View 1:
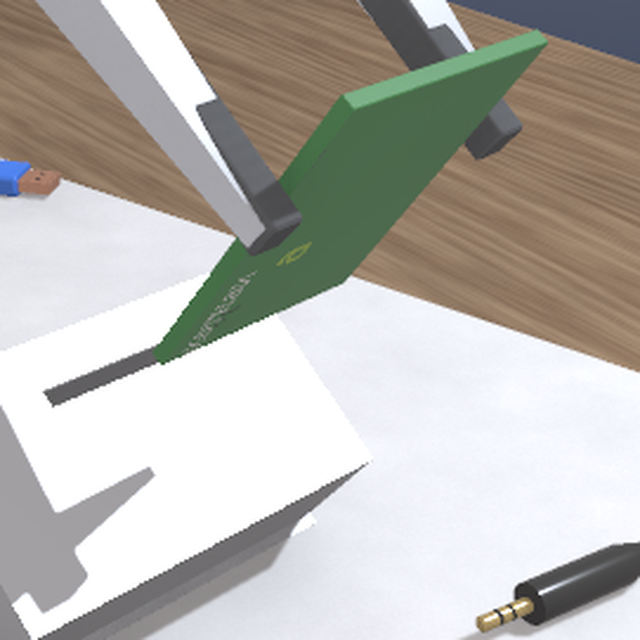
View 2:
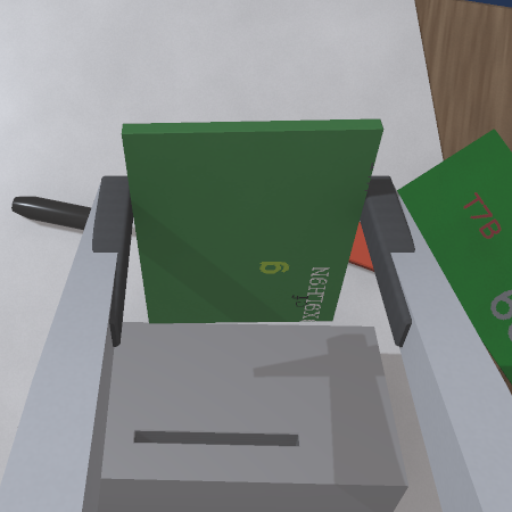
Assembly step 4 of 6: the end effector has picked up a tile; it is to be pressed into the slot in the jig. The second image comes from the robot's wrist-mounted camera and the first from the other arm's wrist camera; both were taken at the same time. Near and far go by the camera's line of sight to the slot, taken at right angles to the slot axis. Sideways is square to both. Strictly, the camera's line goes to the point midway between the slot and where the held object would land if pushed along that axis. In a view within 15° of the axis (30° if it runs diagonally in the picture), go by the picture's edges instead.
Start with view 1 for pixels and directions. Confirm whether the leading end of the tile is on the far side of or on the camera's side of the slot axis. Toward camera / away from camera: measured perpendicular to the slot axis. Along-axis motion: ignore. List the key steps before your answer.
View 1: leading end at x=252, y=316, slot at x=141, y=360
View 2: leading end at x=240, y=318, slot at x=216, y=437
Let g be the gap along the axis, d the offset away from view 1's camera, and s the offset to the right in view 1
s ≈ 10.9 mm
In view 1 it looks 19.3 mm out along the axis: 0.64 g + 0.77 d - 0.02 s = 19.3
In view 2 it looks 5.2 mm across the axis (right is positive): -0.92 d - 0.38 s = 5.2
Solving: g = 42.7 mm, d = -10.2 mm
Answer: camera's side
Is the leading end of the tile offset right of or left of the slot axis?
right
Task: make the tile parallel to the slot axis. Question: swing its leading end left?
yes
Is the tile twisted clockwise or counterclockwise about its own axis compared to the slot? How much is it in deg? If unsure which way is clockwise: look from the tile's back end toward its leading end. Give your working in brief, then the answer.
Across its leading end, its midline runs from x=247, y=310 to x=257, y=323
Matched to the slot, that would run from x=248, y=310 to x=257, y=323
So it's rolled about 2° counterclockwise
Answer: counterclockwise, 2°
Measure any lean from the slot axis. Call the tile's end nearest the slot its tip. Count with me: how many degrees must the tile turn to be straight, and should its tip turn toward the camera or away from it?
2 degrees, away from the camera.
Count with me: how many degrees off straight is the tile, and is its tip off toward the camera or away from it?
2 degrees, toward the camera.
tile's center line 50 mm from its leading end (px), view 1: x=391, y=142
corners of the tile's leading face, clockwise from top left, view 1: x=151, y=353, x=334, y=271, x=343, y=283, x=161, y=366
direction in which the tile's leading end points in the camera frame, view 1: [-0.39, 0.56, 0.73]
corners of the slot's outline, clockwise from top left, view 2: x=135, y=430, x=298, y=434, x=299, y=445, x=133, y=441
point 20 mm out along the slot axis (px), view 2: x=217, y=406
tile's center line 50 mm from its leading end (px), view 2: x=247, y=191
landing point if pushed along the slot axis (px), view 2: x=234, y=396
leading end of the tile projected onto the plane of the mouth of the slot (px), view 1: x=155, y=423
